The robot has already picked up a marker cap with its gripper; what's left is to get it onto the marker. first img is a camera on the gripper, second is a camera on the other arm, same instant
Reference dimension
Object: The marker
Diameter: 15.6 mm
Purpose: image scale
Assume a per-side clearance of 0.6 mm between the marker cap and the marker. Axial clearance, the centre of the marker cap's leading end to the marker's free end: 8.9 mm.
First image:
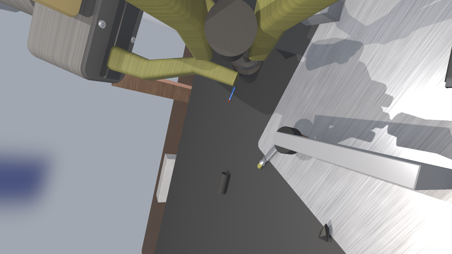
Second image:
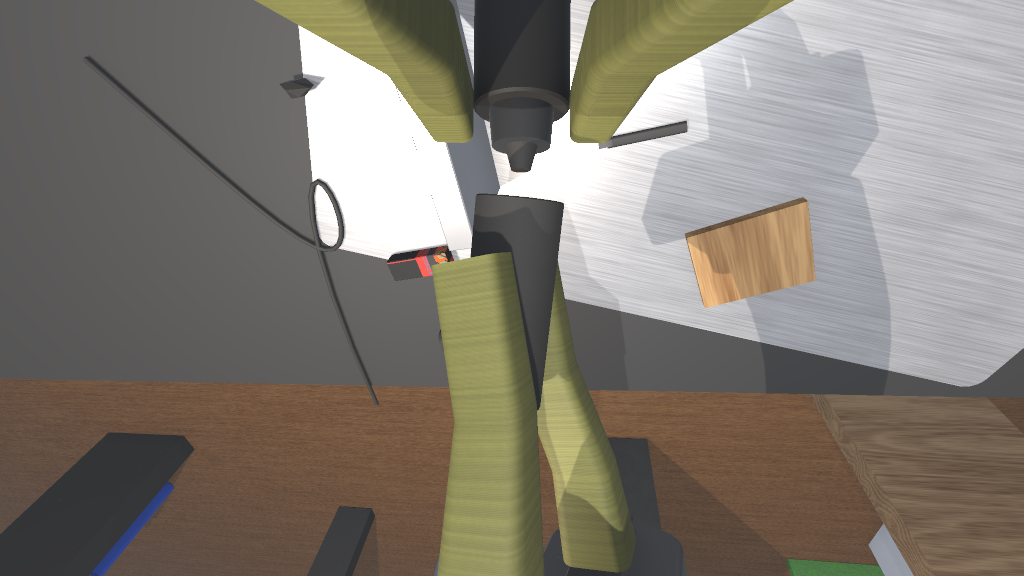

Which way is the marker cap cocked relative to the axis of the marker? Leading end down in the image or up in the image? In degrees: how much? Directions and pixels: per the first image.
8° up

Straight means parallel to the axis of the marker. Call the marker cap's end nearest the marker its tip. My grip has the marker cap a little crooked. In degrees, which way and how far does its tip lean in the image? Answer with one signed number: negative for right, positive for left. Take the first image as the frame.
5°

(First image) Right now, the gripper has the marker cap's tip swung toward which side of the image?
Left

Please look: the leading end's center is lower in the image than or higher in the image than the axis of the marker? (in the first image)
Higher

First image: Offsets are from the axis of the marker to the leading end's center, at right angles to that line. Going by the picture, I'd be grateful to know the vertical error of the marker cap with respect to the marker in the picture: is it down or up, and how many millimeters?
Up, 4 mm

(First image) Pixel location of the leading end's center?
[230, 44]

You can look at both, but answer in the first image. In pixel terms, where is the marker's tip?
[246, 54]

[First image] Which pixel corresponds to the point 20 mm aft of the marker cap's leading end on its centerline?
[230, 39]

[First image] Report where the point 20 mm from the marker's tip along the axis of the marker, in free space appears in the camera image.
[246, 45]

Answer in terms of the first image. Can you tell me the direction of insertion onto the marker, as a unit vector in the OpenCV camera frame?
[0.12, -0.15, 0.98]

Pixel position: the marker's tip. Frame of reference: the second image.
[520, 170]

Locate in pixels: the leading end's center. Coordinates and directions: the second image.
[520, 198]

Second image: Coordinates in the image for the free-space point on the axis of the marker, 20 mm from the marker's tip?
[520, 253]

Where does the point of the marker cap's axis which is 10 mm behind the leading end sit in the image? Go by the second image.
[515, 245]

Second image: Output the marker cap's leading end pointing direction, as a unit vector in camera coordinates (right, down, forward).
[0.10, -0.98, -0.15]

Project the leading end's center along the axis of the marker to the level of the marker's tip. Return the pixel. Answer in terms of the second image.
[520, 157]

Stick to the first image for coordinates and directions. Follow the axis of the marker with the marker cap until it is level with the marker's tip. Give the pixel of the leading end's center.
[231, 48]

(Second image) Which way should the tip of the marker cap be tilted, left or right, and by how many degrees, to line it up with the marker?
Left, 5 degrees
